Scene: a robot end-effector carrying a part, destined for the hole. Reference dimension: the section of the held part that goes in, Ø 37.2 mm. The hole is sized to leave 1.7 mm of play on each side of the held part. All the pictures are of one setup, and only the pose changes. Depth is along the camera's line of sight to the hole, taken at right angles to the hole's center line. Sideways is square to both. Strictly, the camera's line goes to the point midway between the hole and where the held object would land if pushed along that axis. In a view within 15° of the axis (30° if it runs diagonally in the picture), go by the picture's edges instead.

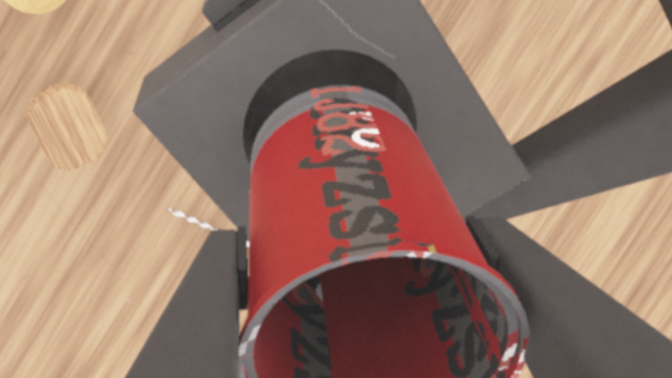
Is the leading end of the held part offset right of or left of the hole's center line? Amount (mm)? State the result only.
1 mm left
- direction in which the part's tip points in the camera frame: [0.00, -0.58, 0.82]

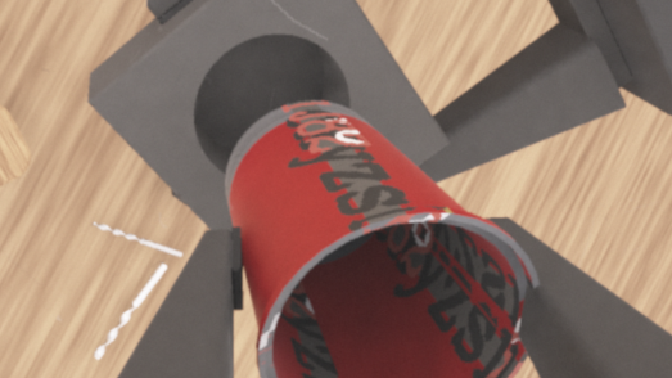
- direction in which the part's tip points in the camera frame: [-0.15, -0.45, 0.88]

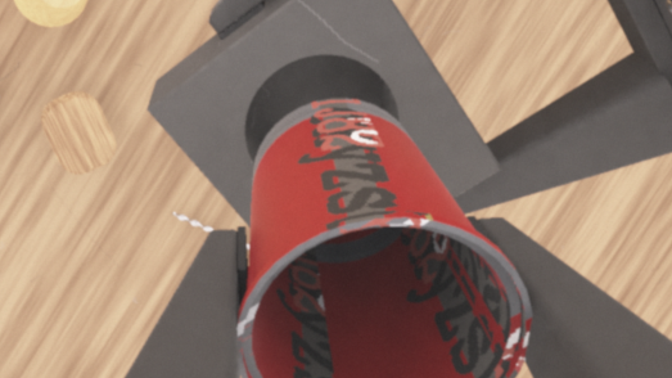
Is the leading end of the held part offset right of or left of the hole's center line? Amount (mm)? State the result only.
0 mm
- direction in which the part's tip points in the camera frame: [0.01, -0.47, 0.88]

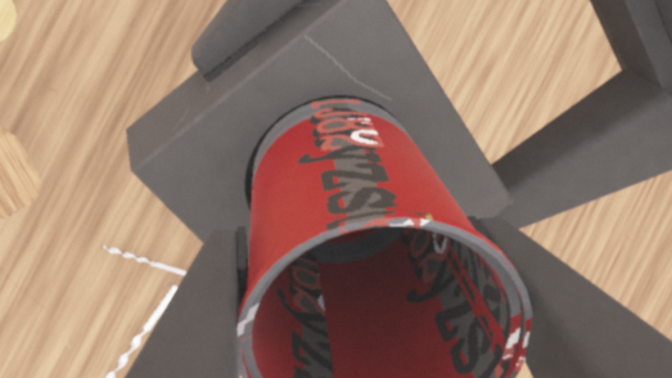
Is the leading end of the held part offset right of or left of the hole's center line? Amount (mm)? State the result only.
1 mm right
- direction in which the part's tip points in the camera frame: [0.01, -0.47, 0.88]

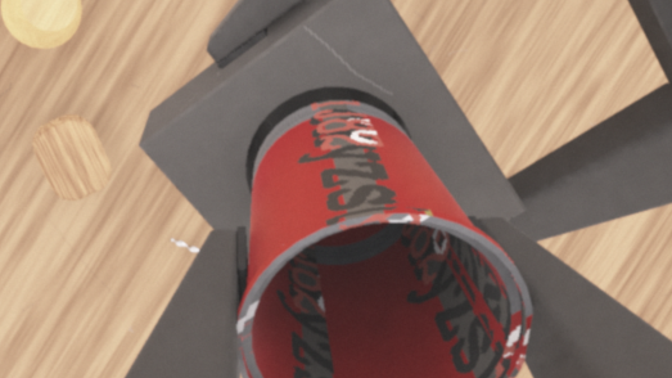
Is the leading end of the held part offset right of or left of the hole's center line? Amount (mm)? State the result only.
0 mm
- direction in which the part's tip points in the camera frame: [0.01, -0.46, 0.89]

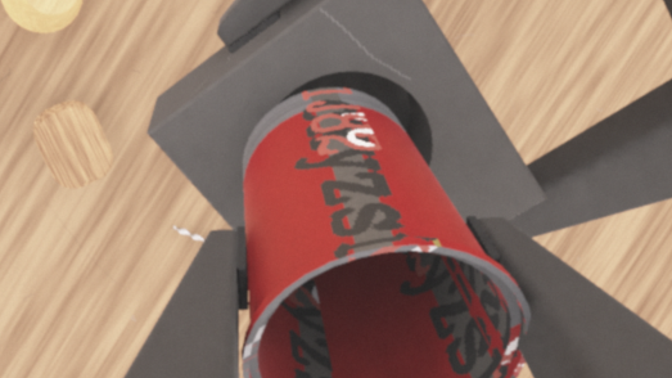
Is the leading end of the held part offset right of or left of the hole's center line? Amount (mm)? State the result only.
5 mm left
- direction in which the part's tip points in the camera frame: [-0.05, -0.56, 0.83]

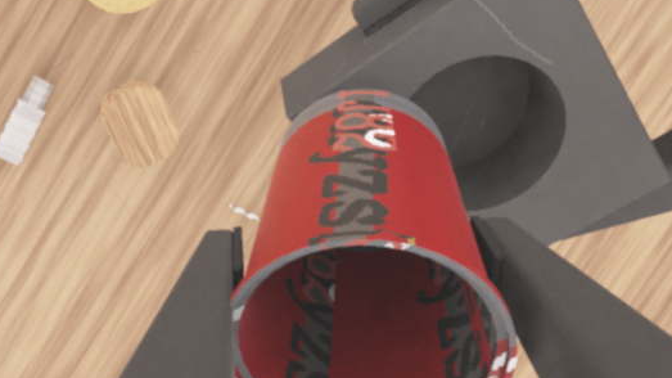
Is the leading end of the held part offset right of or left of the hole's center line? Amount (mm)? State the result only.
26 mm left
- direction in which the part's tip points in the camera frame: [0.15, -0.55, 0.82]

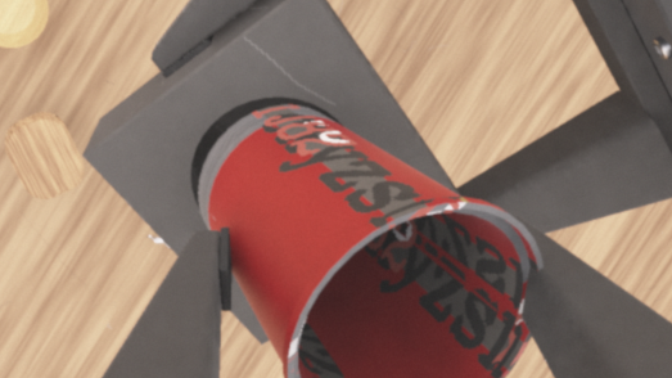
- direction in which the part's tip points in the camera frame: [-0.32, -0.42, 0.85]
